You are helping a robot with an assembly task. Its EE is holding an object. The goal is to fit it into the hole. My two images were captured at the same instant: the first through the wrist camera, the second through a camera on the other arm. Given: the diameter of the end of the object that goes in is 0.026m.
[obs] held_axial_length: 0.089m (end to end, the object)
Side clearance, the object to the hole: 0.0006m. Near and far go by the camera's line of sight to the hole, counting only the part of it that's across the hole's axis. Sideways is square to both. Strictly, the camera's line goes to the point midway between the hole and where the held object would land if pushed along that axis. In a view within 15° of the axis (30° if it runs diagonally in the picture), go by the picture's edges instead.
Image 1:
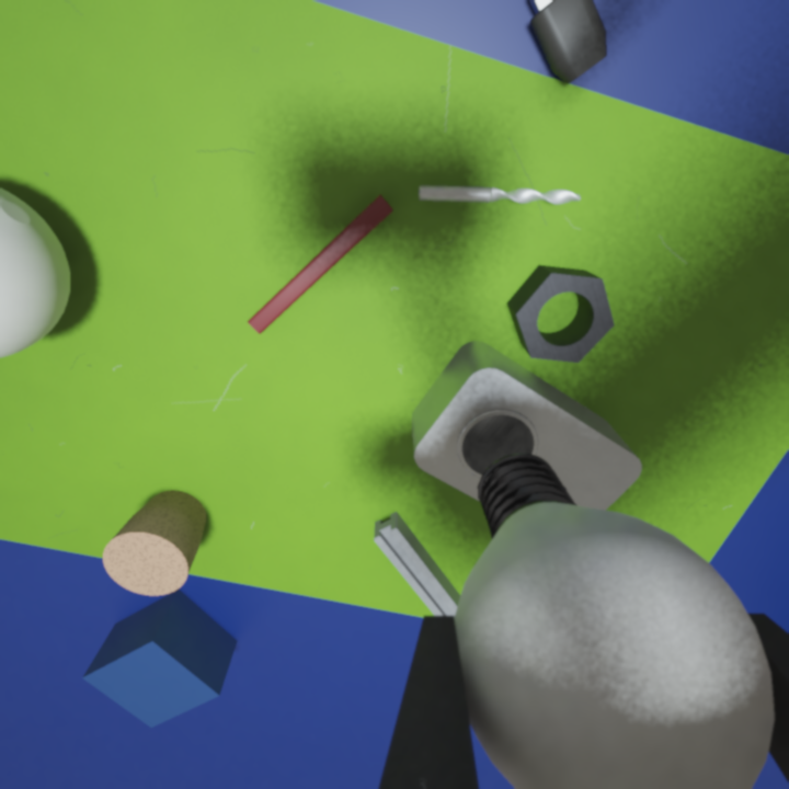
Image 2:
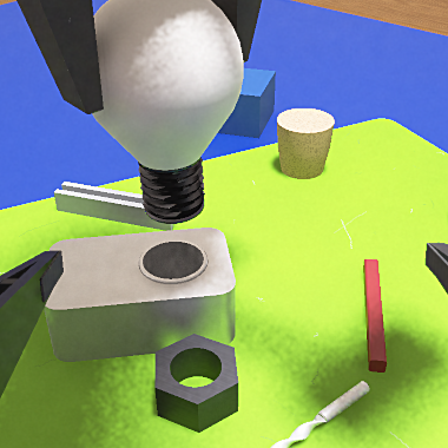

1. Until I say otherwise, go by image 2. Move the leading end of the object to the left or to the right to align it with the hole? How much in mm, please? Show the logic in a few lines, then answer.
Leading end at [174, 207], hole at [173, 259]
Gap along the axis ≈ 29.3 mm
Pushed straight in, it lands at [178, 262]
Its miss has a component of 4.6 px to the right
Scale that way ≈ 2.26 px/mm
Offset = 4.6 / 2.26 = 2.0 mm
=> left, 2.0 mm

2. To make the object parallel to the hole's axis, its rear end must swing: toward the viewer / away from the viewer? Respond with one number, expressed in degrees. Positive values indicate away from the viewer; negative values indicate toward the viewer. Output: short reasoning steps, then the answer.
If it were straight, the object would be seen about 57° from end-on
It's seen about 55° from end-on
Its rear end leans 57 - 55 = 2° toward the viewer, so its leading end points away from the viewer
=> +2

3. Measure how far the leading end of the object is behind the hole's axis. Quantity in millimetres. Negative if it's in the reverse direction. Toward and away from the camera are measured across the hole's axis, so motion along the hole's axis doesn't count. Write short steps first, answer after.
Image 2: leading end at [174, 207], hole at [173, 259]
Image 1: leading end at [516, 485], hole at [497, 446]
Let g be the gap along the axis, d the offset away from image 2's camera, and s the offset to the right in image 2
s ≈ 2.0 mm
In image 2 it looks 21.6 mm out along the axis: 0.79 g + 0.61 d = 21.6
In image 1 it looks 1.1 mm across the axis (right is positive): -0.85 d - 0.53 s = 1.1
Solving: g = 29.3 mm, d = -2.5 mm
=> -2.5

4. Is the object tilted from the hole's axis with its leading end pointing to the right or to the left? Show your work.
Leading end at [174, 207]
50 mm back along its center line: [163, 96]
If it were straight, that would be at [167, 94]
The difference has a component of 4.1 px to the left
At about 2.71 px/mm, that's 4.1 / 2.71 = 1.5 mm
Its rear end leans asin(1.5 / 50) = 2° that way, so its leading end points to the right
=> right
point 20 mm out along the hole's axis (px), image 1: [509, 477]
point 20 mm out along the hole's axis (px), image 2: [170, 222]
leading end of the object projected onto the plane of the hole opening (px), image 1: [498, 439]
